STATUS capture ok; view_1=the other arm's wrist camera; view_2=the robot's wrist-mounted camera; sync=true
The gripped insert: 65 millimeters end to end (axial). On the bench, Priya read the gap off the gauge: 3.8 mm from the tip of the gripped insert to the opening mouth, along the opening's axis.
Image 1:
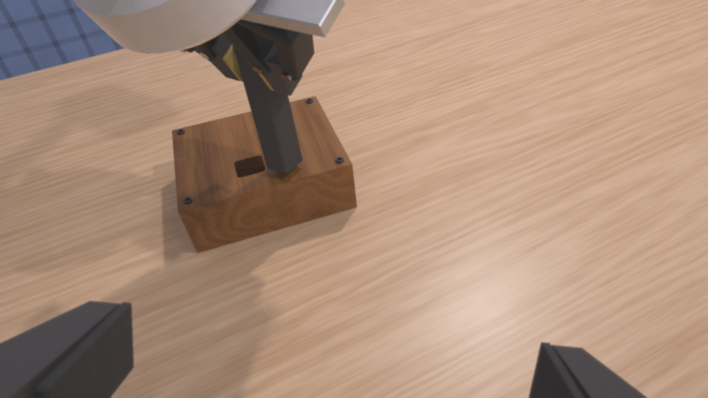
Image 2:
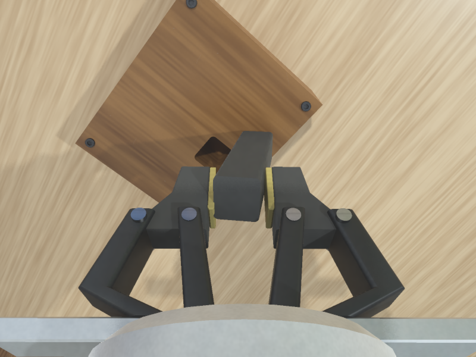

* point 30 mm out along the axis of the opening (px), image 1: (236, 120)
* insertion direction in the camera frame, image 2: [0.02, -0.43, 0.90]
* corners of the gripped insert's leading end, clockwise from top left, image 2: (241, 130), (272, 132), (271, 162), (241, 160)
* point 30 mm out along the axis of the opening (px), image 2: (209, 182)
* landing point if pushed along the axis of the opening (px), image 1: (286, 169)
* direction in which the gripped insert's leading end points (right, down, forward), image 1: [0.13, 0.82, 0.55]
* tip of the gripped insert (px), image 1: (285, 164)
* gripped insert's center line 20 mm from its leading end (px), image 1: (276, 130)
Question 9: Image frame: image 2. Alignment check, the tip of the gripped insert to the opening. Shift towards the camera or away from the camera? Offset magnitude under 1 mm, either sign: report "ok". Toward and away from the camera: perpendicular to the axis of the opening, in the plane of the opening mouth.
away
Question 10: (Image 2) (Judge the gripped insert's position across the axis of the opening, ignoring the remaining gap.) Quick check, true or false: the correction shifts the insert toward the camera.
False
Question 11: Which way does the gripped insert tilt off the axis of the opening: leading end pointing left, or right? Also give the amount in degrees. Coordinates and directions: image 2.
8 degrees right
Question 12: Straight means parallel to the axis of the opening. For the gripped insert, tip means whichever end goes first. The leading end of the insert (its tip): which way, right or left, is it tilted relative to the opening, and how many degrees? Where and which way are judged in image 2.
Right, 8°
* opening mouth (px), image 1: (249, 166)
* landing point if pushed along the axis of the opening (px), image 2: (256, 143)
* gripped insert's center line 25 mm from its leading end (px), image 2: (250, 161)
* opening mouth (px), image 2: (215, 156)
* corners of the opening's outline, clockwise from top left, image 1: (233, 161), (261, 154), (266, 170), (237, 178)
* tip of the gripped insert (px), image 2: (256, 146)
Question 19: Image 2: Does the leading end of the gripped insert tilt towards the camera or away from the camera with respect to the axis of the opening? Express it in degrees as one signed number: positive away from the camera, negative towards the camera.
+5
